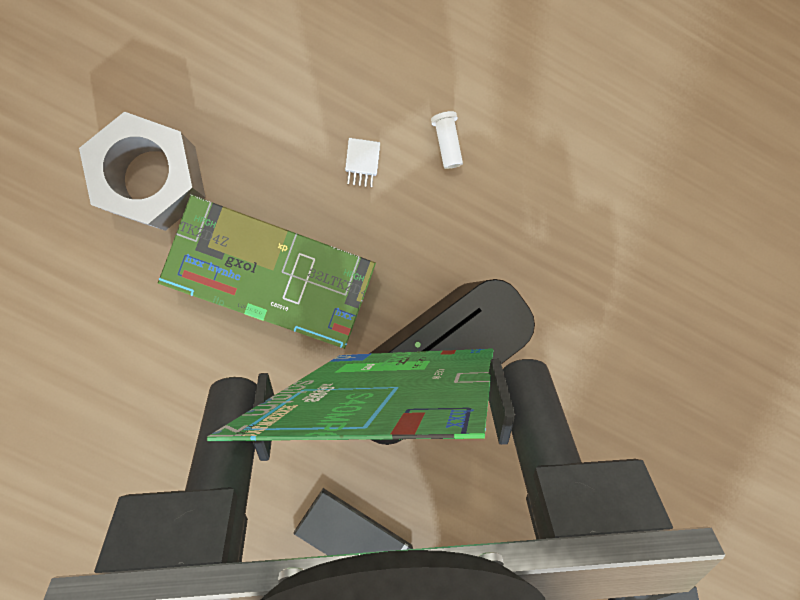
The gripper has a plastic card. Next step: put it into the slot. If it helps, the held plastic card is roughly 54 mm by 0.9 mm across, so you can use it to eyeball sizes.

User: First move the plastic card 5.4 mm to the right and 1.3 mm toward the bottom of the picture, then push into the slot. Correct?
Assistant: Not yet. Swing the plastic card's tail end 16.9° to the right and 5.0° toward the top of the picture, pivoting on its tip. Twist it 32.1° anticlockwise, as seen from its tail end. Then make that move, and slide it straight in.
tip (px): x=414, y=353
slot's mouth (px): x=423, y=352
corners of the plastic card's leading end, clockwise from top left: x=343, y=354, x=488, y=348, x=489, y=351, x=343, y=357
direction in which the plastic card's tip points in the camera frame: [0.19, -0.08, 0.98]
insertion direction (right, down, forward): [-0.10, 0.00, 0.99]
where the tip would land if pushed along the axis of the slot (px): x=409, y=349
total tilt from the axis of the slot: 17.7°
